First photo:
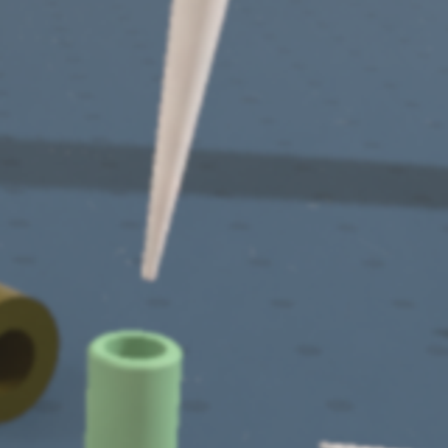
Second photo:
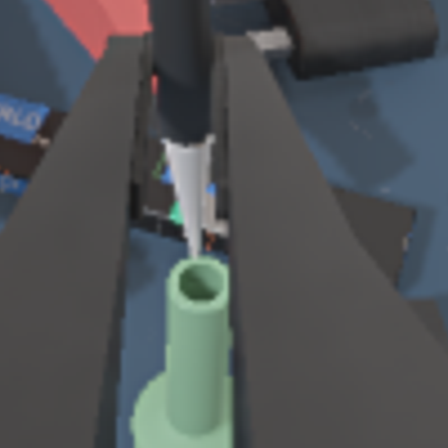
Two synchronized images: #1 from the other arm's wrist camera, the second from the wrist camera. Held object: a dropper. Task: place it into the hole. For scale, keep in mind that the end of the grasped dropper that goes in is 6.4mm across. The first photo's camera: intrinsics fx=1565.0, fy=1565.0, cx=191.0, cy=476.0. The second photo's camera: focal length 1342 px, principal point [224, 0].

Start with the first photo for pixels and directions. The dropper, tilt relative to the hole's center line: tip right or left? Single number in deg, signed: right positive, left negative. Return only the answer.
-8

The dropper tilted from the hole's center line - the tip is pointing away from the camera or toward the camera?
Toward

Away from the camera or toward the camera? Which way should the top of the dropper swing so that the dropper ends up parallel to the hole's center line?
Toward

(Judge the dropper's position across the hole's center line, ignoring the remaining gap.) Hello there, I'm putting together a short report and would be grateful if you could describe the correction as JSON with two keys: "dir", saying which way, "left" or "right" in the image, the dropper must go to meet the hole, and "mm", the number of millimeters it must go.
{"dir": "left", "mm": 1.0}

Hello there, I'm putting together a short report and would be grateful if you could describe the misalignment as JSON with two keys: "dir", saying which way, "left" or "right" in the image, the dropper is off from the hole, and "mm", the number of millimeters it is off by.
{"dir": "right", "mm": 1.0}
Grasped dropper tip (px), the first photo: [148, 277]
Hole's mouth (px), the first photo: [135, 347]
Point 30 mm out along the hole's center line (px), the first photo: [148, 62]
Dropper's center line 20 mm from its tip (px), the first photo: [184, 84]
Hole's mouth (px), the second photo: [201, 282]
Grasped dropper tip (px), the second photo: [195, 253]
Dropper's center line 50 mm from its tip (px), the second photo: [183, 68]
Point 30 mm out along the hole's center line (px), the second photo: [207, 155]
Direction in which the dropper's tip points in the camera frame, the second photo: [0.01, 0.58, 0.82]
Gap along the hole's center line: 8.0 mm
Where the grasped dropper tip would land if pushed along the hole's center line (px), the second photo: [194, 284]
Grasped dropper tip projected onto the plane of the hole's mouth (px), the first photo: [144, 348]

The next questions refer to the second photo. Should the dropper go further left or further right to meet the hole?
right

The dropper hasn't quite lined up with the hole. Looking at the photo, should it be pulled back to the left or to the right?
It should be pulled back to the right.

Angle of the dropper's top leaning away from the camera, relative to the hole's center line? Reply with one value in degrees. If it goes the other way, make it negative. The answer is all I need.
-10

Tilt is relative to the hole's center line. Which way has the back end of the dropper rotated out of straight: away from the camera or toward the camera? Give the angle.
Toward the camera, 10°
